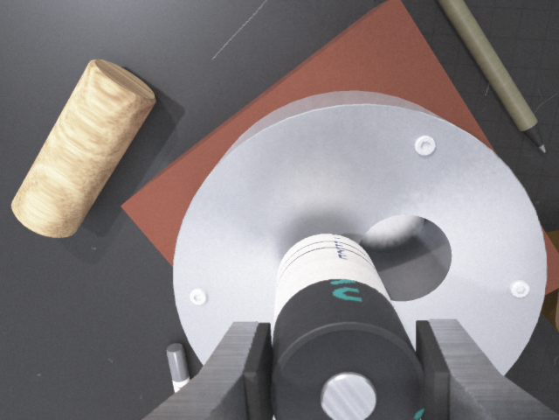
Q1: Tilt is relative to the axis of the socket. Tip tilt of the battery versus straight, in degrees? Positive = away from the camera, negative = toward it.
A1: +4°

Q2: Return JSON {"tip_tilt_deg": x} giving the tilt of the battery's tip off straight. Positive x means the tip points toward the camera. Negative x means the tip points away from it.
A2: {"tip_tilt_deg": -4}

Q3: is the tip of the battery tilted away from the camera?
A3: yes

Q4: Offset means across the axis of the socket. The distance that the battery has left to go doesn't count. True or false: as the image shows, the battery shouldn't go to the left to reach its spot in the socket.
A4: True

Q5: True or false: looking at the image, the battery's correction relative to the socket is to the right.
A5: True

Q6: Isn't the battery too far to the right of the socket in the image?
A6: No

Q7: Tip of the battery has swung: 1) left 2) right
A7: 1
